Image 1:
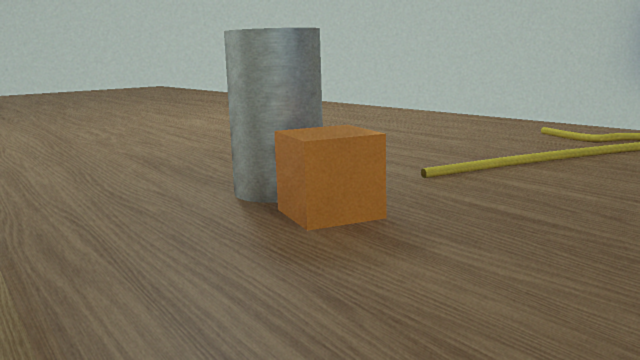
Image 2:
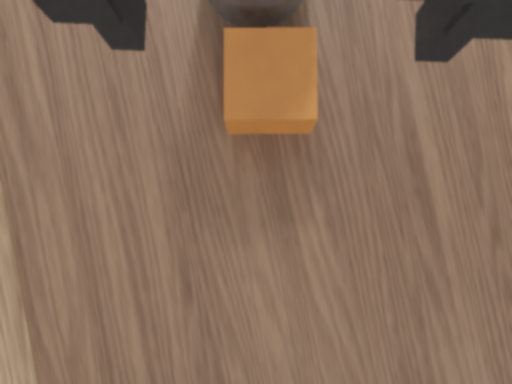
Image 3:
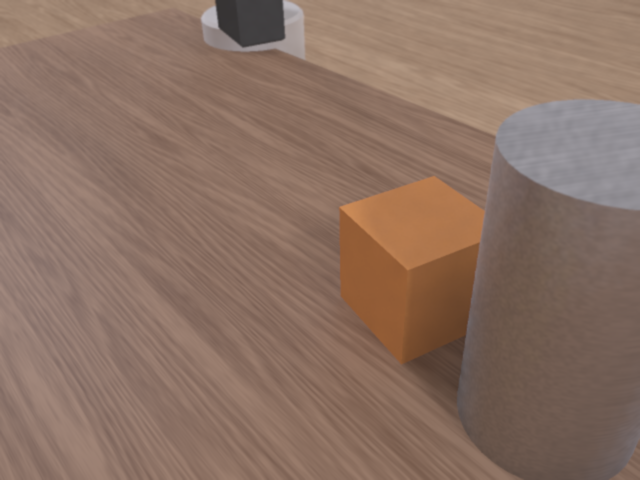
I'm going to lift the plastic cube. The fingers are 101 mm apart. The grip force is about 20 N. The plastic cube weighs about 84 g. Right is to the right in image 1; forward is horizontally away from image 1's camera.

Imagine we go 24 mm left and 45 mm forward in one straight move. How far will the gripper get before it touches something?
All the way
